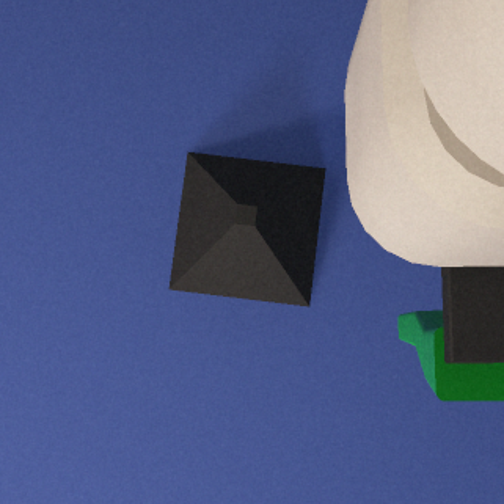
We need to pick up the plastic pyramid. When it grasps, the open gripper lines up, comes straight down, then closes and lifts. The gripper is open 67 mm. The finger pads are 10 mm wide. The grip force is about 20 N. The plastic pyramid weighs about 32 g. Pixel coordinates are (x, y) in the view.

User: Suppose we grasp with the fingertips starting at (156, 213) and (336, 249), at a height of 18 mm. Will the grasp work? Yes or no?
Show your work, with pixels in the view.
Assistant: Way in: clear.
The fingers overlap it by 14 mm from their tips.
They meet a corner or a slope.
That's too steep for friction to hold.
Answer: No
